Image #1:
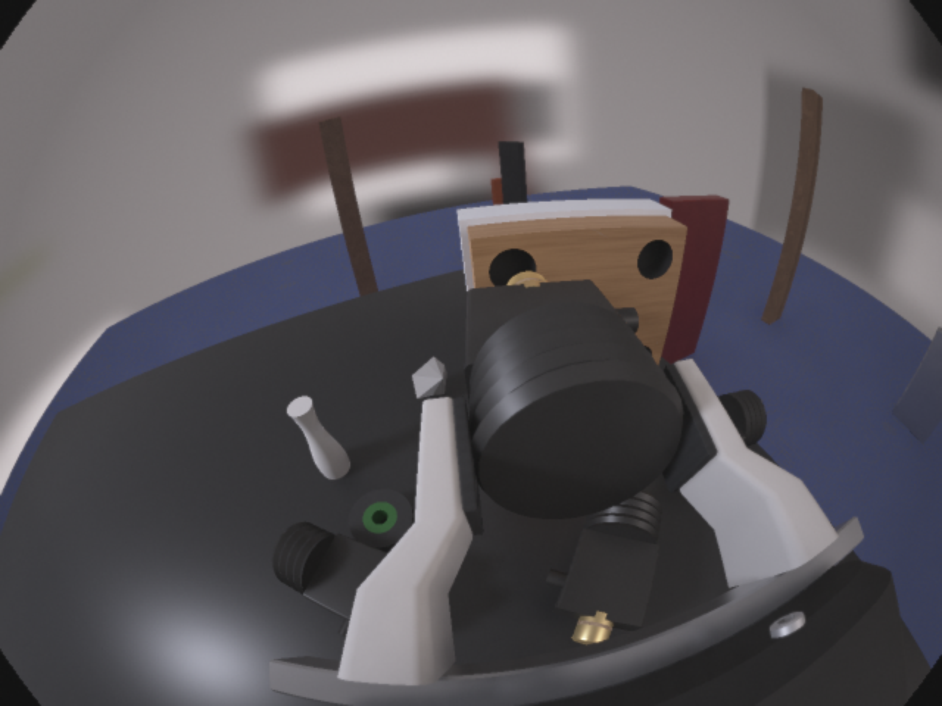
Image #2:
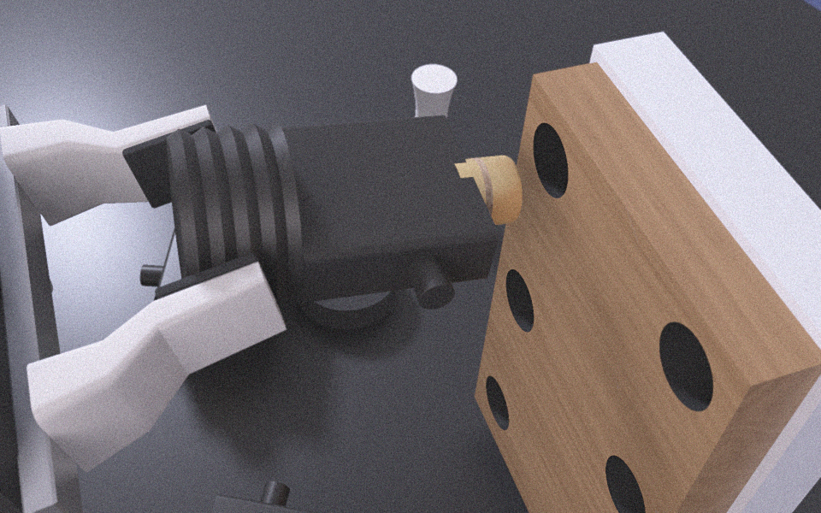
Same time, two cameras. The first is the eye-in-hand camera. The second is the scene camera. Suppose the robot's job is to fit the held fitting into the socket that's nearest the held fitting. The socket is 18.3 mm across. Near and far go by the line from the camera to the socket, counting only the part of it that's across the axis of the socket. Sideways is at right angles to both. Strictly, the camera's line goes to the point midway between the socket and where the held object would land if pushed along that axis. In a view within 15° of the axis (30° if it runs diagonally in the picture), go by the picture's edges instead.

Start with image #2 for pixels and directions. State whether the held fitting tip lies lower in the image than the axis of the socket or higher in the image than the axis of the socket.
Lower
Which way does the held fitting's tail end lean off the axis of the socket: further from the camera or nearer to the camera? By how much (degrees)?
1 degree nearer
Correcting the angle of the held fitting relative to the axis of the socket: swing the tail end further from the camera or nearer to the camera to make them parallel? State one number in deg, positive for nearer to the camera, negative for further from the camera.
-1
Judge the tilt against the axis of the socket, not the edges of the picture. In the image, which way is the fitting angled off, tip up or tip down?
Tip down
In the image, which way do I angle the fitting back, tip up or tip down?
Tip up
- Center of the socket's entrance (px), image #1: [513, 271]
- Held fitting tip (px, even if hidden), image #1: [527, 292]
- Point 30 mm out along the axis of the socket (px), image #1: [531, 310]
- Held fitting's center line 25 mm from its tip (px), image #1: [539, 325]
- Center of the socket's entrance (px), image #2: [550, 160]
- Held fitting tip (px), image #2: [509, 189]
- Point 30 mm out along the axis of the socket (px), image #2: [432, 187]
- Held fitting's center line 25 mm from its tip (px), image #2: [407, 199]
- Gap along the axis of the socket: 11.5 mm
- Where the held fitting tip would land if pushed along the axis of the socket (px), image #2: [552, 179]
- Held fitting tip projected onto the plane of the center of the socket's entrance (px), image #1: [520, 278]
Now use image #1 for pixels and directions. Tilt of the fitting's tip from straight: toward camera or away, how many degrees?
Away, 6°
